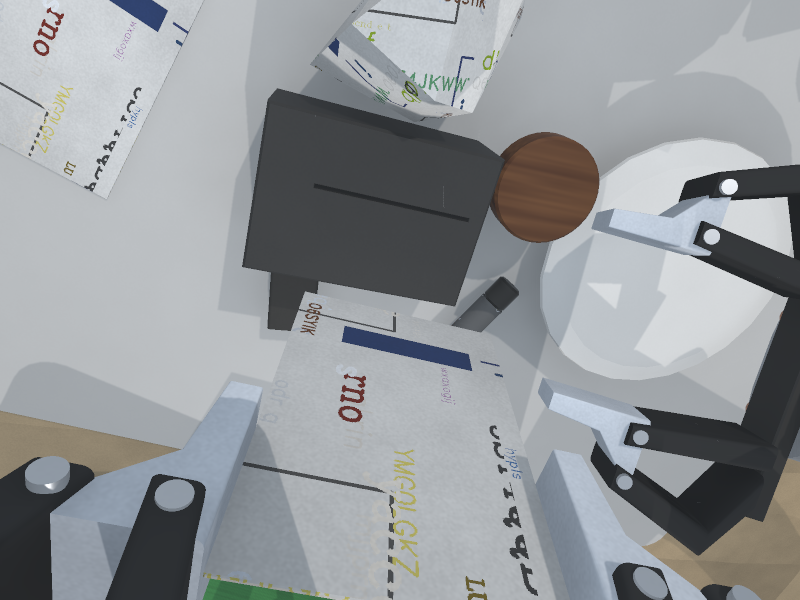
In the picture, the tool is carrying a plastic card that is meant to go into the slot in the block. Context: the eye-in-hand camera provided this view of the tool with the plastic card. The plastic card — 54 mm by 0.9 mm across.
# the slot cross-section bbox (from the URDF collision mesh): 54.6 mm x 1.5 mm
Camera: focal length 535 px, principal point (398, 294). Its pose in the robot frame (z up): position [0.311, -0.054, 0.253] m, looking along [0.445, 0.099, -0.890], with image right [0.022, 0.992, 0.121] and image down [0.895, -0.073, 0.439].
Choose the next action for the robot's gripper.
Swing the plastic card's rear end 7 degrees to the right and 2 degrees further from the camera, pivoting on its tip. Move the plastic card 8.7 mm to the right and 17.5 mm nearer to the camera. Then push it straight in.
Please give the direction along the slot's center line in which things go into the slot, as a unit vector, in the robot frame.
[0.00, 0.00, -1.00]
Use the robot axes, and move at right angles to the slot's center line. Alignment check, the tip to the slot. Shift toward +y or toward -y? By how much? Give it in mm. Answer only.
+y, 4.0 mm
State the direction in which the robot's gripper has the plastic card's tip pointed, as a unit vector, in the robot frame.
[0.00, 0.12, -0.99]
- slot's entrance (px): (393, 203)
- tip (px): (399, 314)
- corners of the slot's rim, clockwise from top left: (317, 184), (467, 217), (465, 221), (316, 188)
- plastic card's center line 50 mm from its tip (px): (399, 433)
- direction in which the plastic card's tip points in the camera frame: [0.00, -0.44, 0.90]
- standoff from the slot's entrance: 43.6 mm
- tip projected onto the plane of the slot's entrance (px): (384, 256)
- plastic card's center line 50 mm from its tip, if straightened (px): (429, 433)
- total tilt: 7 degrees
